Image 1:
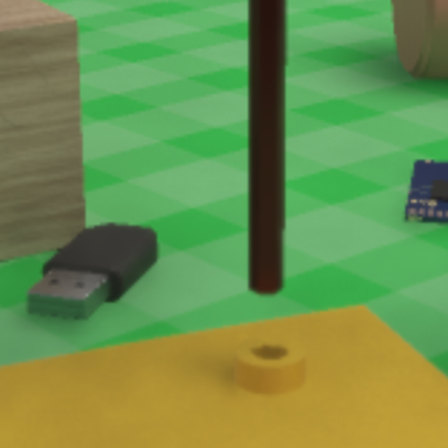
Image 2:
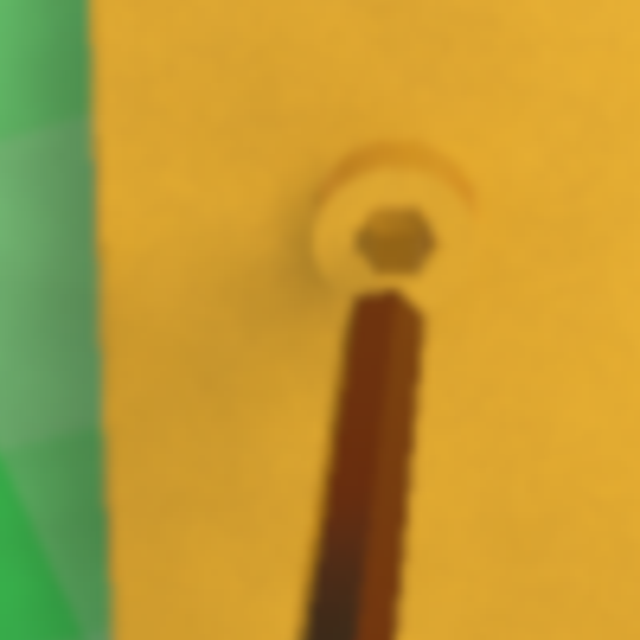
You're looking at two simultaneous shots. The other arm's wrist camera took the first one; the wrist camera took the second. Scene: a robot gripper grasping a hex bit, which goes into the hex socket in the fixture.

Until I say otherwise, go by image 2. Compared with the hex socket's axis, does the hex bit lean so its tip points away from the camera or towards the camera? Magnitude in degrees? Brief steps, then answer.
If it were straight, the hex bit would be seen about 28° from end-on
It's seen about 28° from end-on
Its rear end leans 28 - 28 = 0°
=> 0°
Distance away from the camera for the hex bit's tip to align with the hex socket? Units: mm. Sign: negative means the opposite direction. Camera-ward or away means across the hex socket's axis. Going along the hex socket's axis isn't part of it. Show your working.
Image 2: tip at (384, 321), hex socket at (396, 243)
Image 1: tip at (266, 290), hex socket at (270, 351)
Let g be the gap along the axis, d the offset away from image 2's camera, and s the offset to the right in image 2
s ≈ -0.5 mm
In image 2 it looks 4.7 mm out along the axis: 0.44 g + 0.9 d = 4.7
In image 1 it looks 8.8 mm out along the axis: 0.9 g - 0.17 d - 0.4 s = 8.8
Solving: g = 9.7 mm, d = 0.5 mm
=> -0.5
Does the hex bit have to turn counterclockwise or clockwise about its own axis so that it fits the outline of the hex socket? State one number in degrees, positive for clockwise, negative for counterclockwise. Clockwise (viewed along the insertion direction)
14
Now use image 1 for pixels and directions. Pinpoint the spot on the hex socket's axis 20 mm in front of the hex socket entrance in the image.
(271, 223)
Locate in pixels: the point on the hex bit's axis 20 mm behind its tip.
(266, 156)
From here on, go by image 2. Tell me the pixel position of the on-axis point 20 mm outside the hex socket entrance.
(390, 400)
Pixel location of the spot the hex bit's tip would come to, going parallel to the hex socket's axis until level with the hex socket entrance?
(387, 250)
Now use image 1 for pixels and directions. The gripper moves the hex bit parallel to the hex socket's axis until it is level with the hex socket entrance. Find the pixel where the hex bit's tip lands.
(265, 350)
